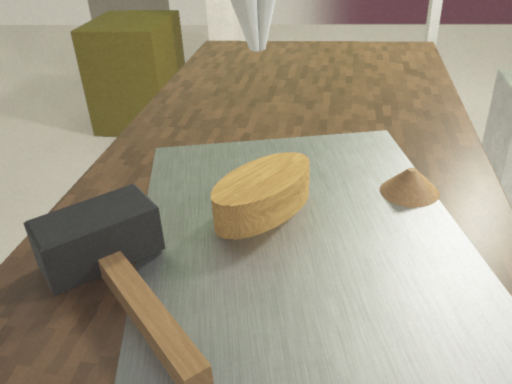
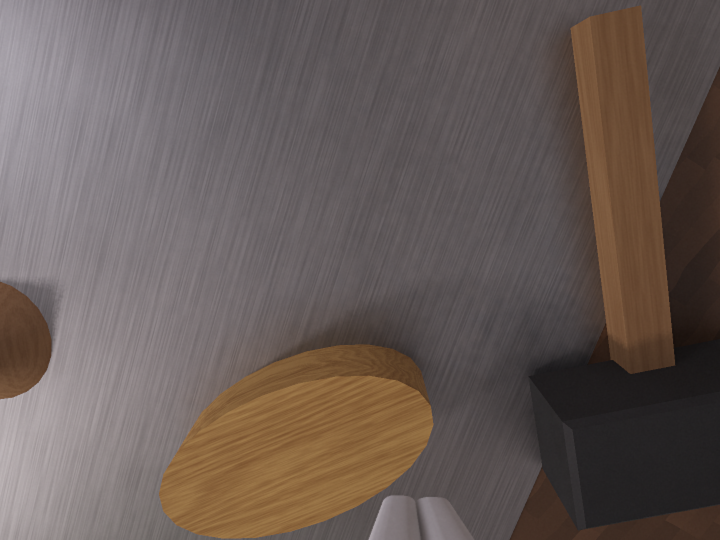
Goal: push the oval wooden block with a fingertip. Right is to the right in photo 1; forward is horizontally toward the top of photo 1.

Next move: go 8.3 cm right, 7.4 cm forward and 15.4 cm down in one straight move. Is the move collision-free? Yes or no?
Yes
